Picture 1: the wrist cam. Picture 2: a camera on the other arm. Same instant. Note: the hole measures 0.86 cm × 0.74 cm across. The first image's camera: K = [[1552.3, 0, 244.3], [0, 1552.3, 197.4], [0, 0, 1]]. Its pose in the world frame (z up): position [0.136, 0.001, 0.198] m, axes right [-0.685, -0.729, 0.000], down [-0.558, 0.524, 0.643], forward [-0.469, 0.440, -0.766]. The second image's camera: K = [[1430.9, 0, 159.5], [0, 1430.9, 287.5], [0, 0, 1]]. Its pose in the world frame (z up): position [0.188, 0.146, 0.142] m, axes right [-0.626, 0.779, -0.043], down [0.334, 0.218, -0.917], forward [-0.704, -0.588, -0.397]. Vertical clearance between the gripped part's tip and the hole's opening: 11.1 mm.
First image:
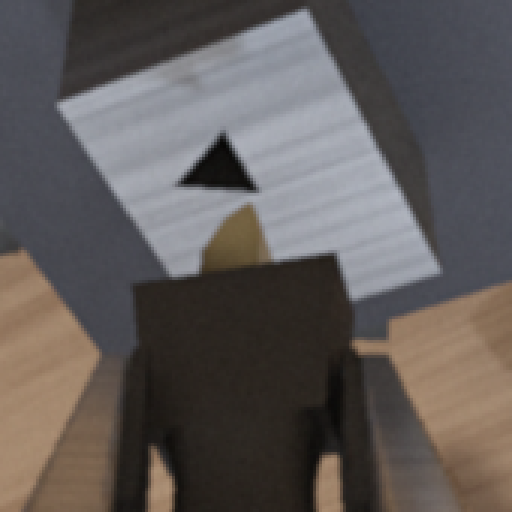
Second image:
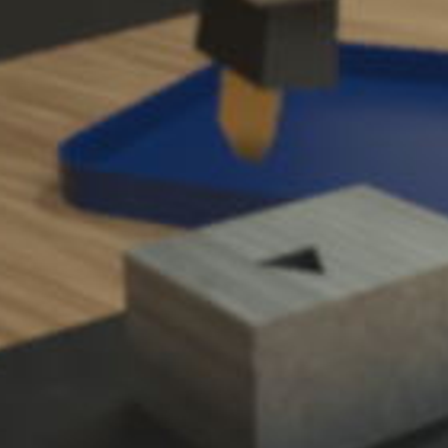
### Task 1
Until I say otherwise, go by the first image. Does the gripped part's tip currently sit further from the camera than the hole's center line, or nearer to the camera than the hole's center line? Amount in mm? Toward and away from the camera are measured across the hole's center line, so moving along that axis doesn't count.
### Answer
4 mm nearer

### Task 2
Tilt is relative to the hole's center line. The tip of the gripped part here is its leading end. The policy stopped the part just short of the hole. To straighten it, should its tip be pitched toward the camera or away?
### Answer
Its tip should be pitched away from the camera.

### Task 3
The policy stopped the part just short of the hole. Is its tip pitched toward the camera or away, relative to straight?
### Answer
Its tip is pitched toward the camera.

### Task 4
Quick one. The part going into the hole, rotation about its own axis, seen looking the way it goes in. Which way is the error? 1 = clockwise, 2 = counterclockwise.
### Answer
1

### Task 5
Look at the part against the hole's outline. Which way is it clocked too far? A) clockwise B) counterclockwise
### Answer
A
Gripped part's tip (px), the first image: x=244, y=213
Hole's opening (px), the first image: x=219, y=170
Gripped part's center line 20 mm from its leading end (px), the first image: x=244, y=396
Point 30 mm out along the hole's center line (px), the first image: x=214, y=404
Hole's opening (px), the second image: x=297, y=261
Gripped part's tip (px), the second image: x=254, y=159
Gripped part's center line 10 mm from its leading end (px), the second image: x=262, y=66
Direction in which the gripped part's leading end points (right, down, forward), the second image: [-0.06, 0.92, 0.38]
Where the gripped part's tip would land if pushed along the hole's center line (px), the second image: x=255, y=256
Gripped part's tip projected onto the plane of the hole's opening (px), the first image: x=244, y=136
